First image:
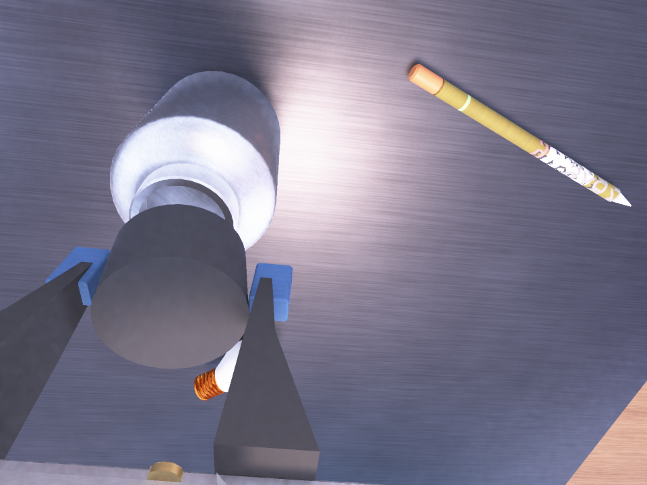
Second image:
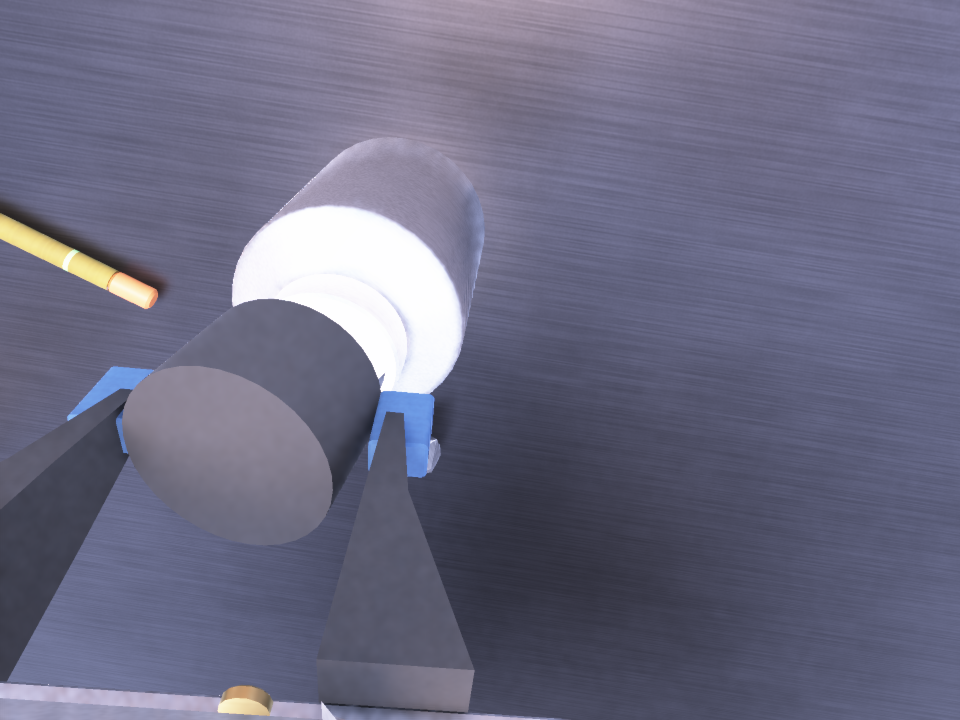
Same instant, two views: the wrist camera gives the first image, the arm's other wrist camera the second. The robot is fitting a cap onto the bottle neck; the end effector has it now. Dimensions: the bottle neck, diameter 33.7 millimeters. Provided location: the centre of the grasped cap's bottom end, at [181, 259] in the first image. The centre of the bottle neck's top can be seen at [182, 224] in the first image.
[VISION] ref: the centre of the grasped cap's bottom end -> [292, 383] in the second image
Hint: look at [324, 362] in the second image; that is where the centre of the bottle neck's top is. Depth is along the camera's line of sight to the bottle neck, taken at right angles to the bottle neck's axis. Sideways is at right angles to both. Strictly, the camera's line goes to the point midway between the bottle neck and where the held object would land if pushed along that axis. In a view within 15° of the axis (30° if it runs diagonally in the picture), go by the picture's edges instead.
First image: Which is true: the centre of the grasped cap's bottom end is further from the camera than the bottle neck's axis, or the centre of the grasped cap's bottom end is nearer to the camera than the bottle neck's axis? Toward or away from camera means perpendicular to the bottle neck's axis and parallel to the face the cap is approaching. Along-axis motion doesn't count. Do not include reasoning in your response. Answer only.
Further
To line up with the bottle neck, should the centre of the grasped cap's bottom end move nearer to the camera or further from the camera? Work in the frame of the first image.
Nearer
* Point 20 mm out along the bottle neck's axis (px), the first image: [168, 260]
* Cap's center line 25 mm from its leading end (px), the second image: [227, 461]
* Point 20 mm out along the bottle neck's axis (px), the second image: [295, 415]
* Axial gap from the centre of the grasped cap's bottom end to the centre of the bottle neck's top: 14.3 mm
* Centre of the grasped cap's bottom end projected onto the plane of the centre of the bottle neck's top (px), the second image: [313, 347]
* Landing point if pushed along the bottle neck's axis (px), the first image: [190, 234]
